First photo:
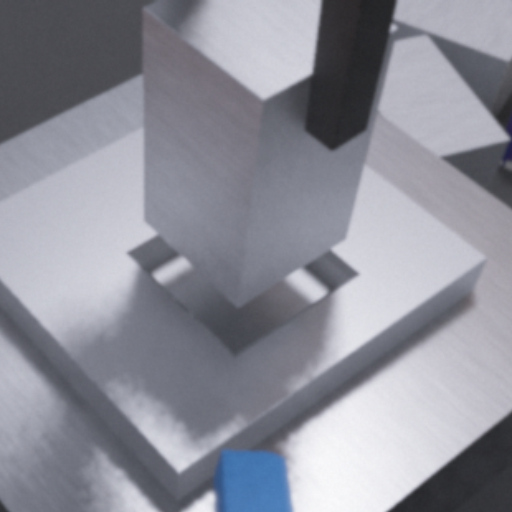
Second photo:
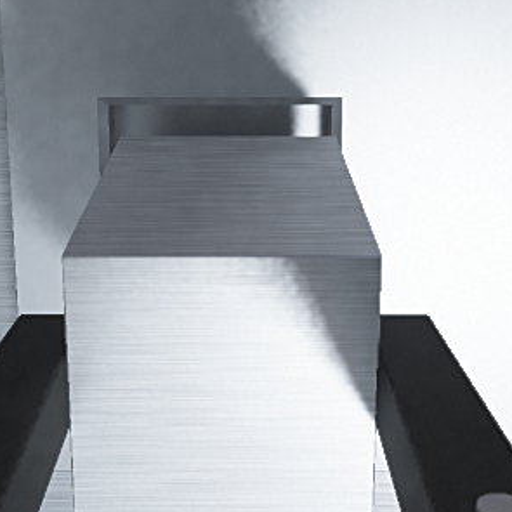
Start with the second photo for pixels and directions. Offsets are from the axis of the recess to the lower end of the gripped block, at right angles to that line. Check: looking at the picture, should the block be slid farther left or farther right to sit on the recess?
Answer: Farther left
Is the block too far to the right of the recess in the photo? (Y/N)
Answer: Y
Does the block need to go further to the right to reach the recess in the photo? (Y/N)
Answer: N
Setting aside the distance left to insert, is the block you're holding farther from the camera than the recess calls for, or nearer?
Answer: Farther
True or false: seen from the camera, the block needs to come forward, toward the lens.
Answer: True
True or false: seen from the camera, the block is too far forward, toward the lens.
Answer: False
